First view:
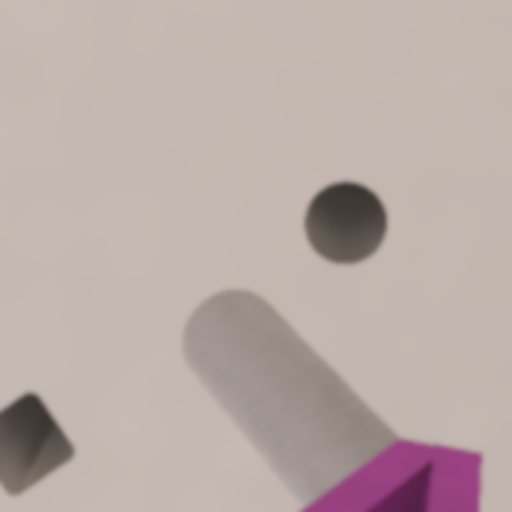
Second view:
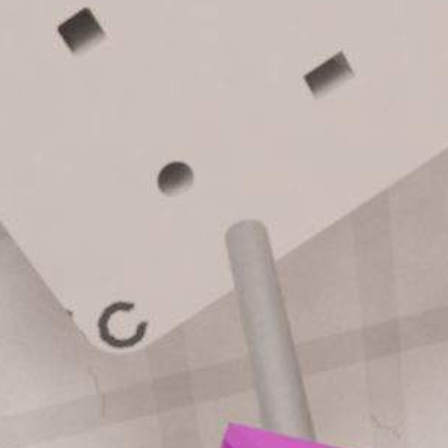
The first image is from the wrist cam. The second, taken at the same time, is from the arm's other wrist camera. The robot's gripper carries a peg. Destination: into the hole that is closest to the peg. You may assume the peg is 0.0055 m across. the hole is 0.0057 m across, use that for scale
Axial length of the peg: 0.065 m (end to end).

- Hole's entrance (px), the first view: [345, 223]
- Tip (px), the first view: [230, 336]
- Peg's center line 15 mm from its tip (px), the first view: [309, 425]
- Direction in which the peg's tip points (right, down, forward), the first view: [-0.38, -0.09, 0.92]
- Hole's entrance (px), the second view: [175, 179]
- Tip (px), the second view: [246, 235]
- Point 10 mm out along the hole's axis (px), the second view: [191, 202]
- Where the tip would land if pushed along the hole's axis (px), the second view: [180, 147]
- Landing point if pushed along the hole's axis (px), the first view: [272, 218]
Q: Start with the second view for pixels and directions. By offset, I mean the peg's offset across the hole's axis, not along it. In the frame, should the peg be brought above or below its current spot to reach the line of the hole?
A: Below
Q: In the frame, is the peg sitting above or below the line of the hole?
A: Above
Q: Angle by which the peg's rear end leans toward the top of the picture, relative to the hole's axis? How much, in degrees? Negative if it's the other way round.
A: -19
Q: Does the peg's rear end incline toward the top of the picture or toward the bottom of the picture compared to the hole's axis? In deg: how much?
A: 19° down
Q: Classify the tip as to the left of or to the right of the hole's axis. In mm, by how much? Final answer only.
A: 0.6 mm right
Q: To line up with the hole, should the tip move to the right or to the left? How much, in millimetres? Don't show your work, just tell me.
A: 0.6 mm left
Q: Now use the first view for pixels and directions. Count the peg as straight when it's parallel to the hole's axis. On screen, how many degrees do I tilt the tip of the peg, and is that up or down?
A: 5°, down
